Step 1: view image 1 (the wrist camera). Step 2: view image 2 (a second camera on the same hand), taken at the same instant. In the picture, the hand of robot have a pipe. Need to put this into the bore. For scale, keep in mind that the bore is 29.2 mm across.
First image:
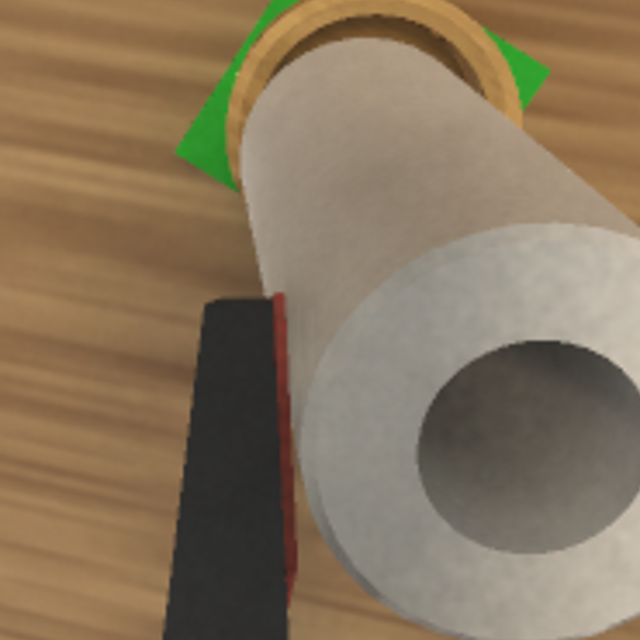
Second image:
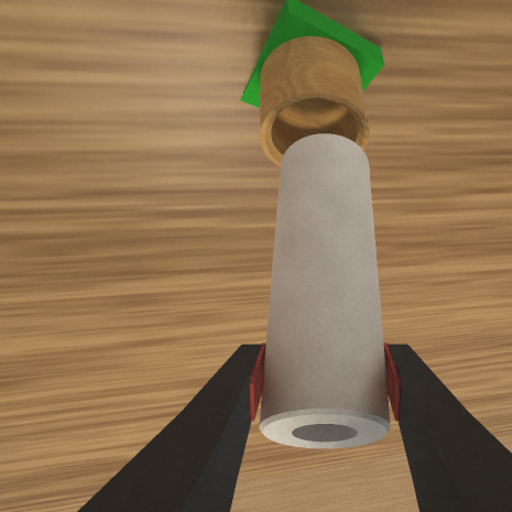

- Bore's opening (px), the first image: (372, 132)
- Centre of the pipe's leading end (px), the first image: (361, 158)
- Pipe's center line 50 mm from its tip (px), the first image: (441, 292)
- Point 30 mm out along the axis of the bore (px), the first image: (392, 163)
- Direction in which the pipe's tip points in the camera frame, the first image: [0.03, -0.28, 0.96]
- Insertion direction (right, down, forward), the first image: [0.10, -0.19, 0.98]
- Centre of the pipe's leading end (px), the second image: (324, 169)
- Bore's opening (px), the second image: (315, 138)
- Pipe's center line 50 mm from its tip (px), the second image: (324, 307)
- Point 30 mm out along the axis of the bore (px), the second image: (321, 210)
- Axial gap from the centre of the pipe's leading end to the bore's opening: 0.0151 m
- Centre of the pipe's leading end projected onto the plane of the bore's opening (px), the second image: (321, 135)
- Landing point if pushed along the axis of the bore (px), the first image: (354, 143)
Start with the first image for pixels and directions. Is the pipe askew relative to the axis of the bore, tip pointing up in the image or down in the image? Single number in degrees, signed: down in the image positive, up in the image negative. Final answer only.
-5
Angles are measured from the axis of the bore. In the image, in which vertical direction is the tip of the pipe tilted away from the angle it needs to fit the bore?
Up
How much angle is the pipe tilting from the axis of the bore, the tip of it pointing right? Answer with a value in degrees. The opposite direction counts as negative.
-4
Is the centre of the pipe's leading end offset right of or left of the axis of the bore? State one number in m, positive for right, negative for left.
-0.0022
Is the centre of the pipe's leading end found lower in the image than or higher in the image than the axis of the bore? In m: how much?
Lower, 0.0014 m
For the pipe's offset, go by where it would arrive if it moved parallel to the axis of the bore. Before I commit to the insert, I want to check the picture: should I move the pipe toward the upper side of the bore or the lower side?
Move it toward the upper side in the picture.
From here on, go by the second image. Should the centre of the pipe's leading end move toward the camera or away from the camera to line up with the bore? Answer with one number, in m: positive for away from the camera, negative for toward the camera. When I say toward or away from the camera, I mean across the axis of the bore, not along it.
0.0013
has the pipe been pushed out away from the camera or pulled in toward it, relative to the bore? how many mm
pulled in toward the camera, 1.3 mm
